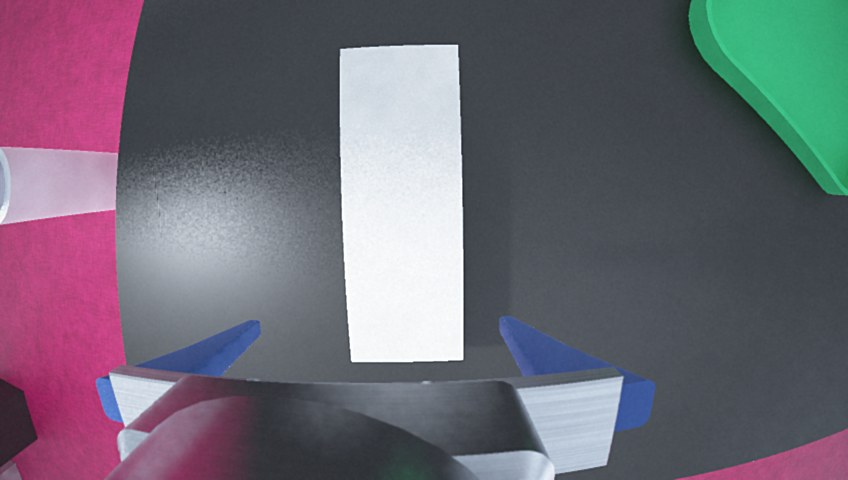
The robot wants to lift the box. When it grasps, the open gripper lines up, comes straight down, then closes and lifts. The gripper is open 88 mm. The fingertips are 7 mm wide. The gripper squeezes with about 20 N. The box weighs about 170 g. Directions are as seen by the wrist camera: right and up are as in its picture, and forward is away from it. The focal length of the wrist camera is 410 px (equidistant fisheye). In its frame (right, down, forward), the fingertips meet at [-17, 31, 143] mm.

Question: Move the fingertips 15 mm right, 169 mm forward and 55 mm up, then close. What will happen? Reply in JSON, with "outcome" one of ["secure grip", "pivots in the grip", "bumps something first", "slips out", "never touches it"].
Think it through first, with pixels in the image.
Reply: Open fingertips: [363, 210] and [478, 206]
Their height above the table: -7 mm
Way in: a finger hits the box at [352, 210].
Answer: {"outcome": "bumps something first"}

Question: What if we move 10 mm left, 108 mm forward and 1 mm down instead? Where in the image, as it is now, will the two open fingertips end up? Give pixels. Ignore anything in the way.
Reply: [311, 293] and [451, 290]

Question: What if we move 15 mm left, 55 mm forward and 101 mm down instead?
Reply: [289, 476] and [445, 479]

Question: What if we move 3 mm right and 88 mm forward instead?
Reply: [322, 296] and [476, 292]

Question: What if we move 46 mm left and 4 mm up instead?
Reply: [162, 311] and [371, 314]

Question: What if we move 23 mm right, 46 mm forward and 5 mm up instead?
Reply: [342, 299] and [528, 294]

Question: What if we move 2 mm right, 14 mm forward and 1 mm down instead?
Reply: [277, 323] and [496, 320]

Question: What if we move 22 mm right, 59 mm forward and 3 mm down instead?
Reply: [346, 311] and [520, 305]

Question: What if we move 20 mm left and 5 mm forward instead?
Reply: [221, 321] and [444, 321]
